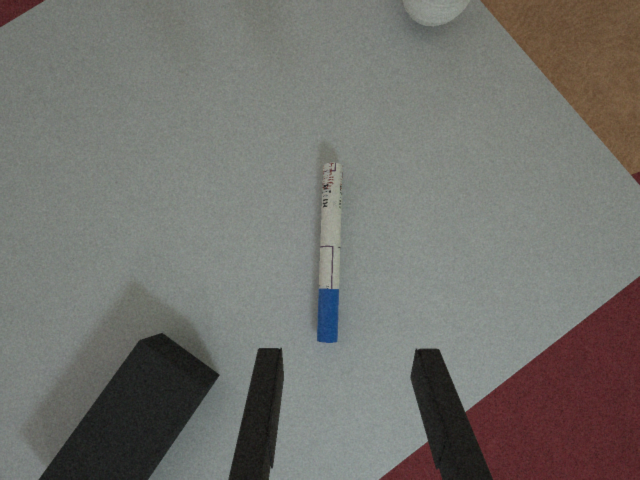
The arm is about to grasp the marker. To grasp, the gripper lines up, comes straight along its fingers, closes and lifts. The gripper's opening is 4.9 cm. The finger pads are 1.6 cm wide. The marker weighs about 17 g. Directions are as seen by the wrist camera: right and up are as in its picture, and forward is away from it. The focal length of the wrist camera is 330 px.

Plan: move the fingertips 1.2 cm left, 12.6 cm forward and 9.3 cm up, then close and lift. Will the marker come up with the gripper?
No.

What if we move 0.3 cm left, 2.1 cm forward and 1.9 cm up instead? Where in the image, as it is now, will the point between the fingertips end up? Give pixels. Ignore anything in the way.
(337, 303)

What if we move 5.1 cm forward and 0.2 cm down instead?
(339, 330)
